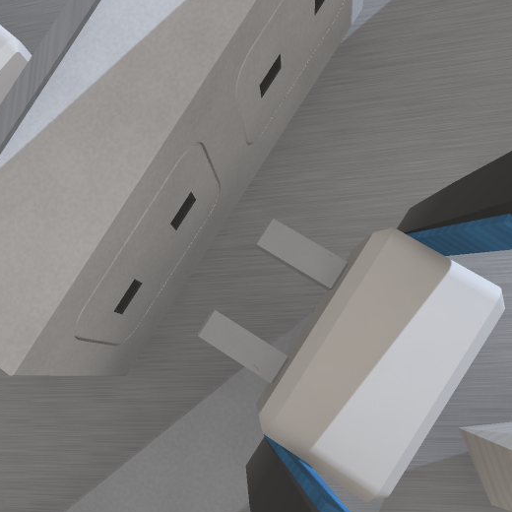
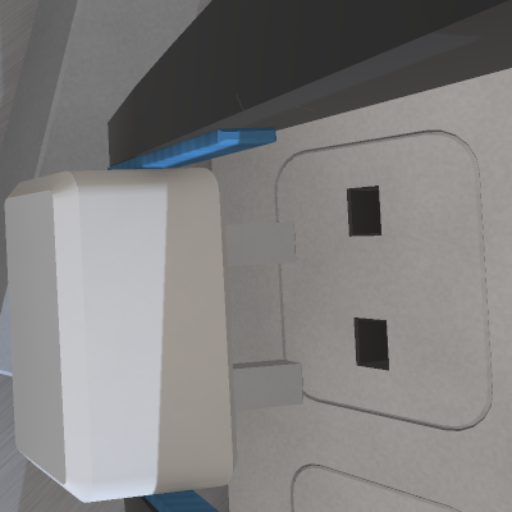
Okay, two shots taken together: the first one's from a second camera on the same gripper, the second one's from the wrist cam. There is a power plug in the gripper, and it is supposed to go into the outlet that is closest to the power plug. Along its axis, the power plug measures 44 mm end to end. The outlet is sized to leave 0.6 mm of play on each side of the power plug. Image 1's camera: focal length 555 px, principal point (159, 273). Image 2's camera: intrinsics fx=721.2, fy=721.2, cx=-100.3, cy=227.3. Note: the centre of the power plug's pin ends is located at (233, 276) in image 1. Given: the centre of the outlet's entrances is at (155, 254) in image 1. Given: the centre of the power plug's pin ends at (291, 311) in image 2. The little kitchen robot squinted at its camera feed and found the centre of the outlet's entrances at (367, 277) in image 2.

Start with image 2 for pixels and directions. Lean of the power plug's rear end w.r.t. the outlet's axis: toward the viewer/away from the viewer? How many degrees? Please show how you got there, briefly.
Tip at (291, 311)
30 mm back along its center line: (117, 323)
If it were straight, that would be at (131, 325)
The difference has a component of 14.4 px away from the viewer
At about 4.03 px/mm, that's 14.4 / 4.03 = 3.6 mm
Its rear end leans asin(3.6 / 30) = 7° that way, so its tip points toward the viewer
Answer: Away, 7°
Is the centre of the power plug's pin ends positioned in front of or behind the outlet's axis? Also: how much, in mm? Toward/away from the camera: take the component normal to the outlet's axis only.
In front, 0.1 mm
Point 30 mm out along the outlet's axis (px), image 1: (276, 329)
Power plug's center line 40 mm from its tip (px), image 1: (411, 386)
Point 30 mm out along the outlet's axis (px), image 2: (221, 287)
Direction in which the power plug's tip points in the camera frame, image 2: [0.98, -0.04, 0.20]
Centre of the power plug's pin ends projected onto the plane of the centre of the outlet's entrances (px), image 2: (372, 304)
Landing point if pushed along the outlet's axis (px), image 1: (166, 236)
